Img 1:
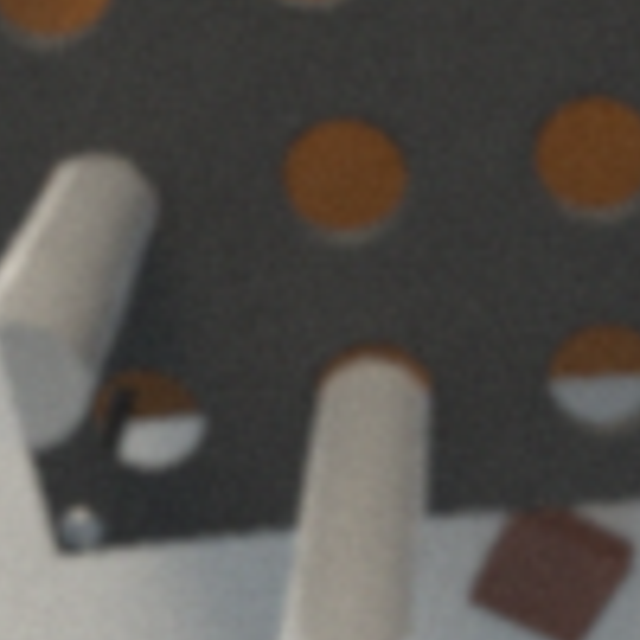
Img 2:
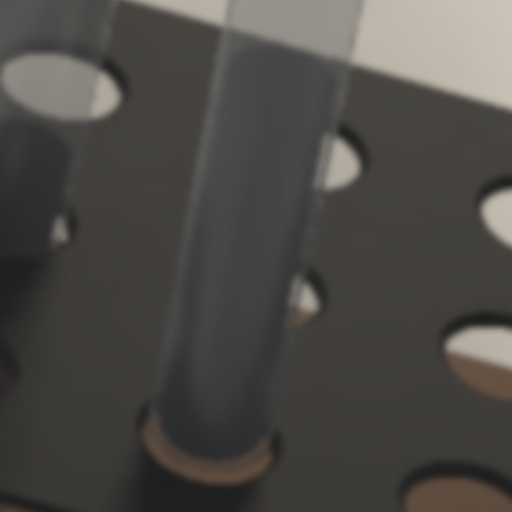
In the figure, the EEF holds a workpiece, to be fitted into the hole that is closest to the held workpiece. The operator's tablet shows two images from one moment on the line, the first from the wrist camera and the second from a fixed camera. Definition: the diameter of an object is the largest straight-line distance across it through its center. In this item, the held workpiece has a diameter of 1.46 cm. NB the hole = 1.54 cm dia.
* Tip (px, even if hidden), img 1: [374, 405]
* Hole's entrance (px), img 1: [374, 397]
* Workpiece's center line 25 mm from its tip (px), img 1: [365, 497]
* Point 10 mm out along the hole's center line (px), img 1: [373, 431]
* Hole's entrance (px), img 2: [209, 435]
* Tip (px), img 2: [208, 437]
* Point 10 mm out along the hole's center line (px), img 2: [226, 370]
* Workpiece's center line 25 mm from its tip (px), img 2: [242, 267]
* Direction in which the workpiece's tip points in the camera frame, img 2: [-0.23, 0.77, 0.59]
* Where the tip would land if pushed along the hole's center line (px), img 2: [207, 440]
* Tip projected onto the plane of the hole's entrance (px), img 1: [374, 404]
